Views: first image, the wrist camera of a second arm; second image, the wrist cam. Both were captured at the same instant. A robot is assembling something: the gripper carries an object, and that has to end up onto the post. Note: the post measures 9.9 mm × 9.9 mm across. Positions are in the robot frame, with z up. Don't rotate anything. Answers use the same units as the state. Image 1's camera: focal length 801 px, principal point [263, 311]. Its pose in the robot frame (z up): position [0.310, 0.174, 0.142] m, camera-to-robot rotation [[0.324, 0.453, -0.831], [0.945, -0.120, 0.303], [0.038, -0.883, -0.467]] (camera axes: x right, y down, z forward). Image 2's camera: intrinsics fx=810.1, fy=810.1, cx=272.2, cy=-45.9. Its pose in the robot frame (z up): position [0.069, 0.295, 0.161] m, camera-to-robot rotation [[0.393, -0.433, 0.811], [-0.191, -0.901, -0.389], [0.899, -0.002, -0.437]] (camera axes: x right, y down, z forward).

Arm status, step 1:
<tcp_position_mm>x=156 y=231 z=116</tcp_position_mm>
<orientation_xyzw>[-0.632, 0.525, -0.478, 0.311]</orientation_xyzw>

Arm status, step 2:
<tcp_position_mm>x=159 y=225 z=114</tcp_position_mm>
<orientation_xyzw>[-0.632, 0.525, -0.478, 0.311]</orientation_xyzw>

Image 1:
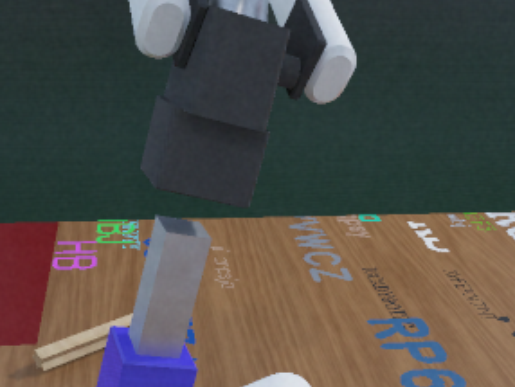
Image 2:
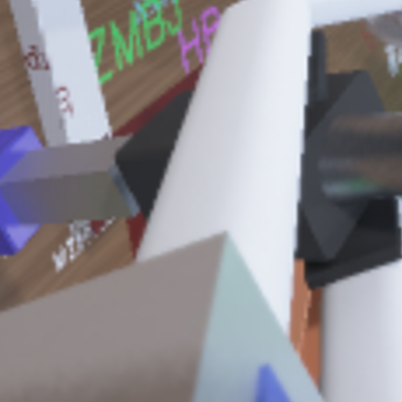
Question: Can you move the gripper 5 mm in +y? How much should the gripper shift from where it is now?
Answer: x=0 y=5 z=0

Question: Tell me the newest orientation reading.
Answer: [-0.632, 0.525, -0.478, 0.311]

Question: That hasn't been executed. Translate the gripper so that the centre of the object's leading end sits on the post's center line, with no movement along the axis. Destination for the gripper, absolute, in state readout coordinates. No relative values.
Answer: x=159 y=225 z=114

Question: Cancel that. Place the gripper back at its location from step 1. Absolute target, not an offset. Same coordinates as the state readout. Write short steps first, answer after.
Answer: Now at x=159 y=225 z=114
Move by x=-3 y=6 z=2
x: 159 - 3 = 156
y: 225 + 6 = 231
z: 114 + 2 = 116
So: x=156 y=231 z=116
